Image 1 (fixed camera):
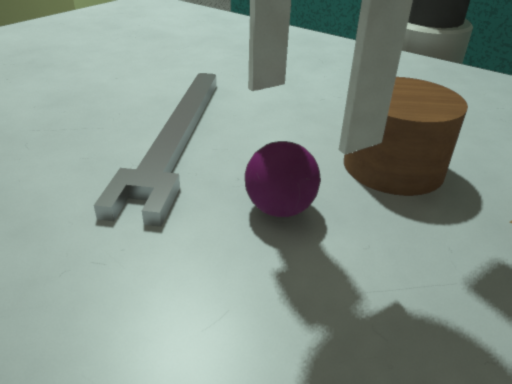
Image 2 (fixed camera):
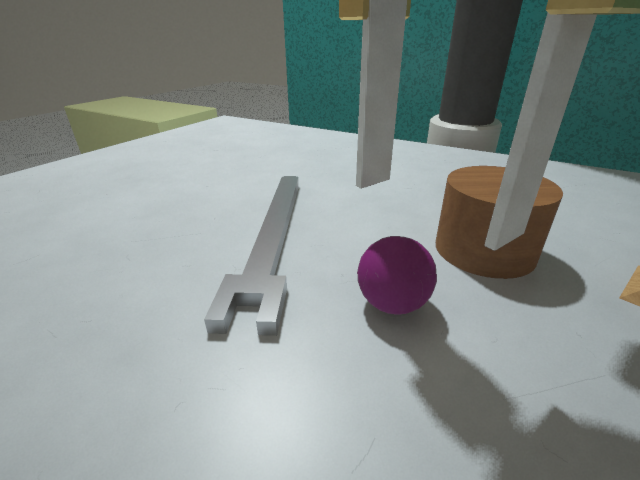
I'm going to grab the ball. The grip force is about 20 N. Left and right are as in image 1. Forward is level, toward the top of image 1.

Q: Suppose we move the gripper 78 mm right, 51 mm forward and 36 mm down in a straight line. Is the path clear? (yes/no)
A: no
